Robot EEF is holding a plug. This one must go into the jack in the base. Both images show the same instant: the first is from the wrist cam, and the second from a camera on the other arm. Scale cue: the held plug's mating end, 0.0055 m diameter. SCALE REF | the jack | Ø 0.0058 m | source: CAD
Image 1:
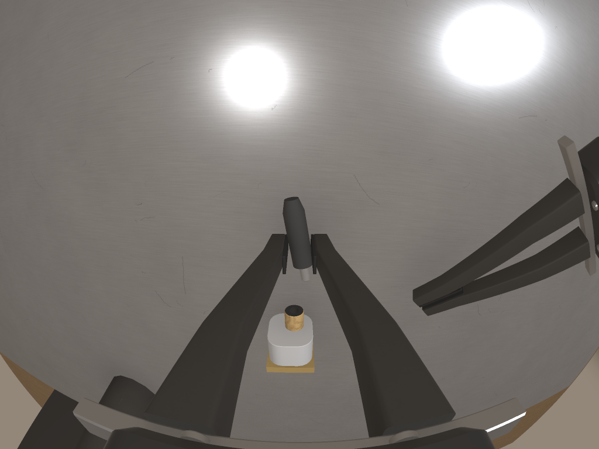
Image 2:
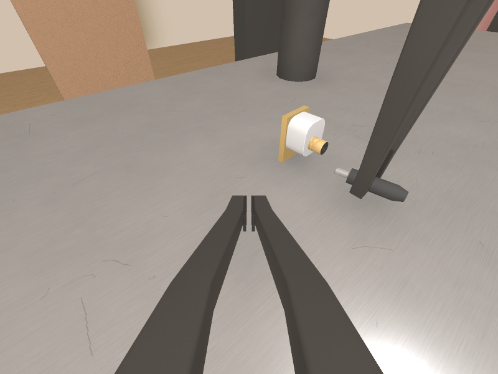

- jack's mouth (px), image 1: (294, 310)
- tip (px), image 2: (335, 170)
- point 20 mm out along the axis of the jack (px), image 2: (347, 158)
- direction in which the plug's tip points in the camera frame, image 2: [-0.80, -0.40, 0.44]
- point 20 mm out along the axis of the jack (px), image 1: (293, 283)
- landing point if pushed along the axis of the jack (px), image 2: (317, 161)
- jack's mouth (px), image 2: (324, 148)
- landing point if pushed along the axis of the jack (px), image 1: (305, 301)
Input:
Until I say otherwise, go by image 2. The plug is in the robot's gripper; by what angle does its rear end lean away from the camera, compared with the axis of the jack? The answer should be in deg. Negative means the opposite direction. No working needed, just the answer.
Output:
8
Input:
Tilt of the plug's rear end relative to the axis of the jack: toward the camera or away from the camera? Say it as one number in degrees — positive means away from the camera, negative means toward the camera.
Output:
8
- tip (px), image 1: (306, 279)
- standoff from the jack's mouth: 16.5 mm
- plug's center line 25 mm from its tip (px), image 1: (299, 242)
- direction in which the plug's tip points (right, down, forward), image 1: [0.16, 0.92, 0.34]
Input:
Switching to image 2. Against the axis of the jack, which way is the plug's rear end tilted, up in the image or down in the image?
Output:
up
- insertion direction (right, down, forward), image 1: [0.00, 0.93, 0.35]
